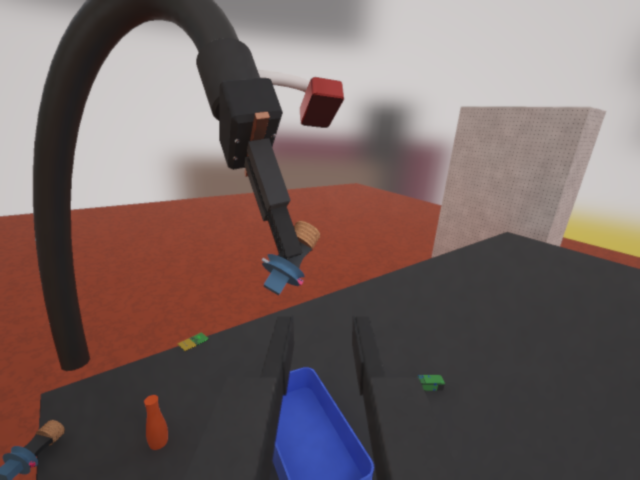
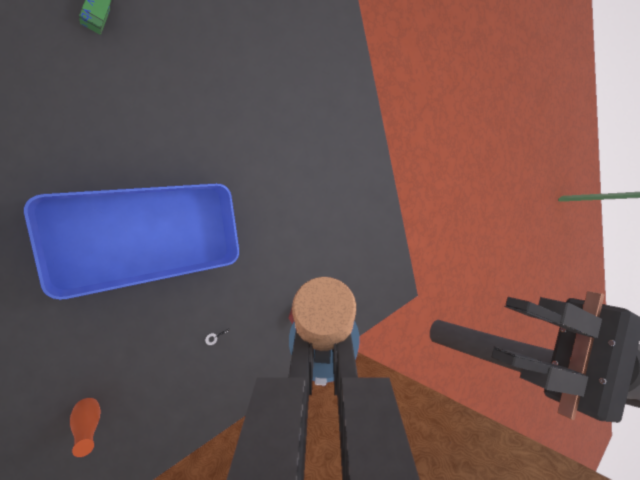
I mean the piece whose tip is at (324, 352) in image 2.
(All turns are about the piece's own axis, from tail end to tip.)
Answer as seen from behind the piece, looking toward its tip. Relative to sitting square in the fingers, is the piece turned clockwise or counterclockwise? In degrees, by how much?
5 degrees clockwise

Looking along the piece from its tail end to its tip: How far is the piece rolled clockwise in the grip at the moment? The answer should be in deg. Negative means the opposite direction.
+5
